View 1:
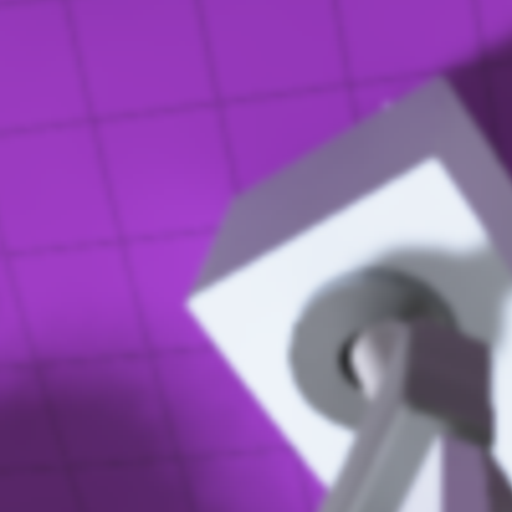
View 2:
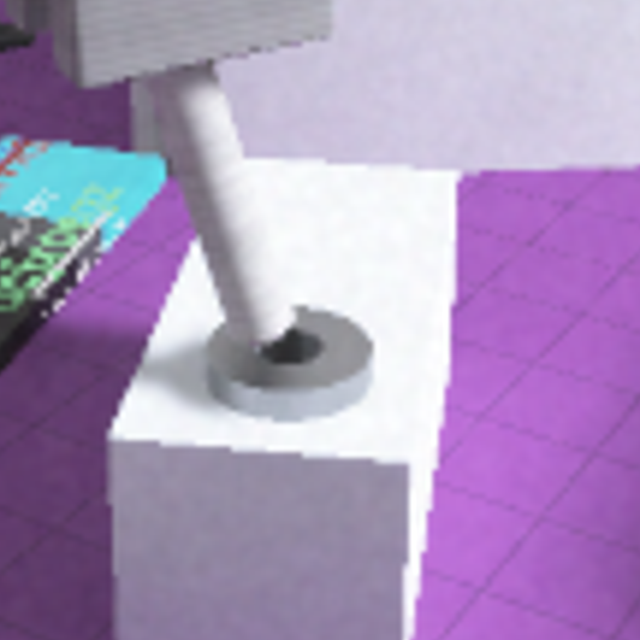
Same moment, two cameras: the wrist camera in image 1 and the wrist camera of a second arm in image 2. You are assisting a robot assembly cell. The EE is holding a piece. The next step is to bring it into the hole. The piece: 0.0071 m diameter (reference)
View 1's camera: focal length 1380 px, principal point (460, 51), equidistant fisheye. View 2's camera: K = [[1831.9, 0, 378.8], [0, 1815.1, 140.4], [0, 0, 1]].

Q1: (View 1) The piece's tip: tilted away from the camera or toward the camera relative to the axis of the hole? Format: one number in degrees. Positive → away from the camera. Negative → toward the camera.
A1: +11
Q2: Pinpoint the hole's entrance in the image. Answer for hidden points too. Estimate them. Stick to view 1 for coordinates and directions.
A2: (373, 361)
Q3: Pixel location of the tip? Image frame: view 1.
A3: (387, 351)
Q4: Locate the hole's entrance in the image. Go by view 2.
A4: (289, 346)
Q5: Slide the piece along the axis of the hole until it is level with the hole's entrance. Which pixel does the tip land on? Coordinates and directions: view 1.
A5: (388, 341)
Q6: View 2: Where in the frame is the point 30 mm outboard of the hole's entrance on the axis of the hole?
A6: (291, 91)
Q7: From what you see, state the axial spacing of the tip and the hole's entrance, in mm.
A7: 2 mm
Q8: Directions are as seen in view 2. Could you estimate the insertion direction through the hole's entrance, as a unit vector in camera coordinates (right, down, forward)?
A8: [-0.03, 0.91, 0.41]
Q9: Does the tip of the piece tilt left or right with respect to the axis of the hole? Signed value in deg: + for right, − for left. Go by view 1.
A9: -12
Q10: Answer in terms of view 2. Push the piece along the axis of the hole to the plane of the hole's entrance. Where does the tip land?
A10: (264, 350)
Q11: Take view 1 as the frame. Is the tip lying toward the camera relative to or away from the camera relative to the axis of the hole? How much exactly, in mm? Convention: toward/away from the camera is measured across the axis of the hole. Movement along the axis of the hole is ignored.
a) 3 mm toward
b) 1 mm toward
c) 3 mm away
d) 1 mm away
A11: a
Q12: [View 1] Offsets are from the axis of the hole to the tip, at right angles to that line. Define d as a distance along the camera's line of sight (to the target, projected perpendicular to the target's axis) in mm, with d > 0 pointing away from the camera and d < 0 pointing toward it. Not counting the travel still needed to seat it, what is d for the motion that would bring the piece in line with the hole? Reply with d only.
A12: 3
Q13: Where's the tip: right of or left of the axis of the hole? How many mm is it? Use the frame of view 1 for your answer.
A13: right, 1 mm
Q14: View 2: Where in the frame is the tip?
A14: (264, 333)
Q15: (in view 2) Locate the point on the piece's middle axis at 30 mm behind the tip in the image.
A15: (182, 80)
